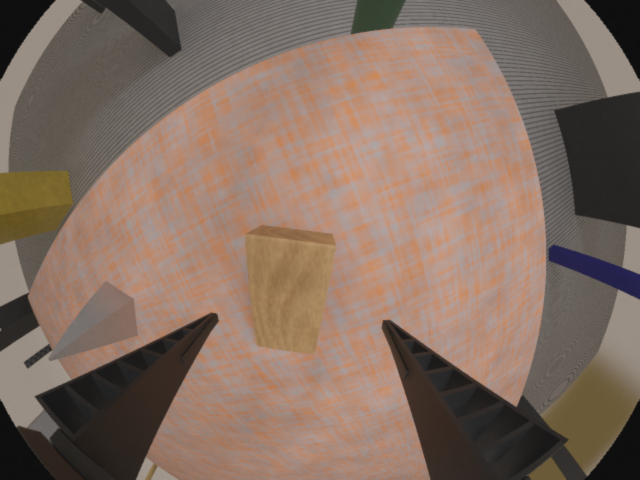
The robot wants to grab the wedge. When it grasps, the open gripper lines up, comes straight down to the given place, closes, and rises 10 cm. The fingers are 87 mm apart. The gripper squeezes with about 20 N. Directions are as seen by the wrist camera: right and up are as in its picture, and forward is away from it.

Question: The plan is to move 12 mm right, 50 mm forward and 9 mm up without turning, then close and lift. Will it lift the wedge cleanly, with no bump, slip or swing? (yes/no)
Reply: no

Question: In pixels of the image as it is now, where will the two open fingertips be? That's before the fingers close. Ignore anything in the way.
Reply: (261, 284) and (380, 286)

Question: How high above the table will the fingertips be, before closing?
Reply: 16 mm

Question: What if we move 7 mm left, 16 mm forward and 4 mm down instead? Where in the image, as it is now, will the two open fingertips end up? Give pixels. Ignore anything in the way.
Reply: (220, 314) and (362, 321)

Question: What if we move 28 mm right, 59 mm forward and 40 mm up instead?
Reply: (284, 242) and (397, 245)
